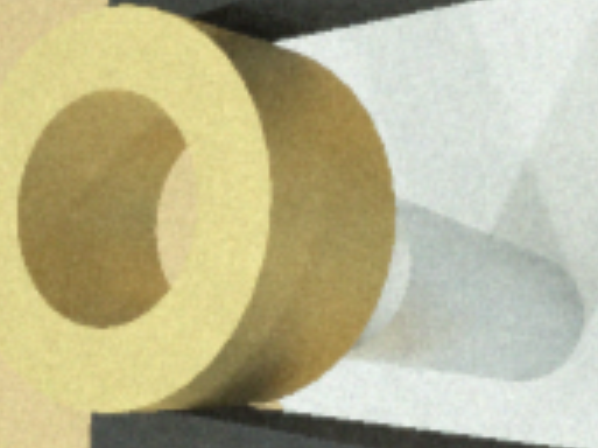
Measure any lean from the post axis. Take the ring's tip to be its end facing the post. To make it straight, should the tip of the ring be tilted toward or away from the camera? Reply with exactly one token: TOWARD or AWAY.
AWAY
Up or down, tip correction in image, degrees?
Down 5°
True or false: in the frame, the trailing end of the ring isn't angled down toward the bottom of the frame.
False
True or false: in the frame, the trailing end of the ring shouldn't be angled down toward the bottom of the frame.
True
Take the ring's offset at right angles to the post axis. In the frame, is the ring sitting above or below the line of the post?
Above
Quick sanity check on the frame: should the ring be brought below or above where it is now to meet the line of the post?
Below
